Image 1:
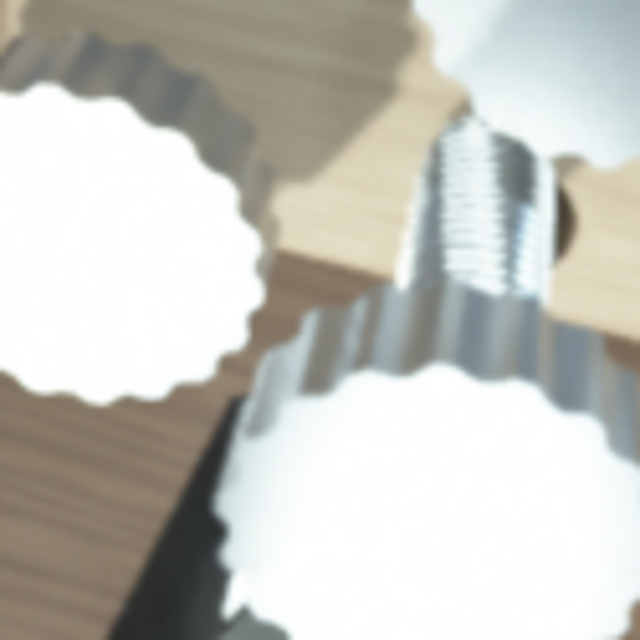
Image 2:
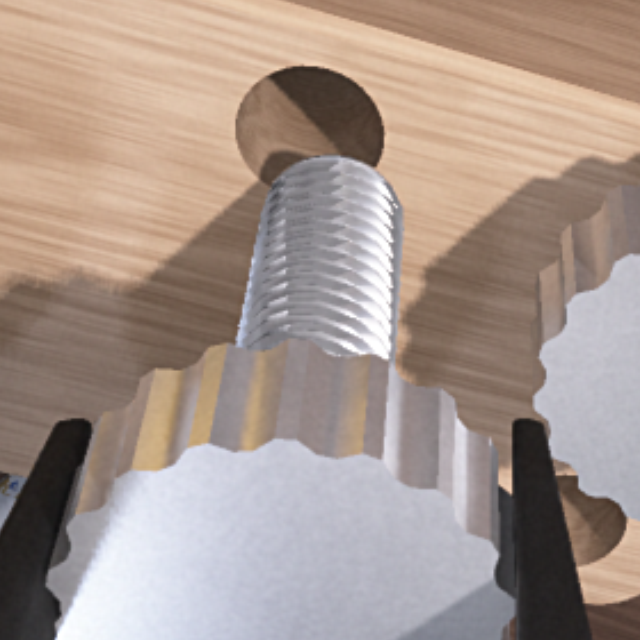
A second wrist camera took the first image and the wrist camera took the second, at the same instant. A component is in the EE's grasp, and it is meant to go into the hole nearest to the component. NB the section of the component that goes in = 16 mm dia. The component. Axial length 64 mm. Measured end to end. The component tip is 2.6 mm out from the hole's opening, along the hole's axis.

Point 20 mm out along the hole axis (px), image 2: (294, 231)
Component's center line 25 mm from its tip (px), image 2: (317, 343)

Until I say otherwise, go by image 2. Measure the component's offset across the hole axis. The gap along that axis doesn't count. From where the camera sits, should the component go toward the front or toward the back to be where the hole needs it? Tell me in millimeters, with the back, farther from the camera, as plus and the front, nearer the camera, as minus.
-8 mm

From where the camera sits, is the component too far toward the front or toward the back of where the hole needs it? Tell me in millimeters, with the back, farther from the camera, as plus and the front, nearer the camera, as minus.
+8 mm
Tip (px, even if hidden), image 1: (488, 173)
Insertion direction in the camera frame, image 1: [0.00, -0.64, 0.77]
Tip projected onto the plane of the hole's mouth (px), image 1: (489, 162)
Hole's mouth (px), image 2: (309, 134)
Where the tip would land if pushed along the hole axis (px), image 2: (335, 202)
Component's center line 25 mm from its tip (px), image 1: (473, 291)
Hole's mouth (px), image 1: (511, 222)
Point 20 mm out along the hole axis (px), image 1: (502, 315)
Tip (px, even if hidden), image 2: (333, 213)

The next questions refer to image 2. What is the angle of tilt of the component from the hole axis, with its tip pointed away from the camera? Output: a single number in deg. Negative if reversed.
0
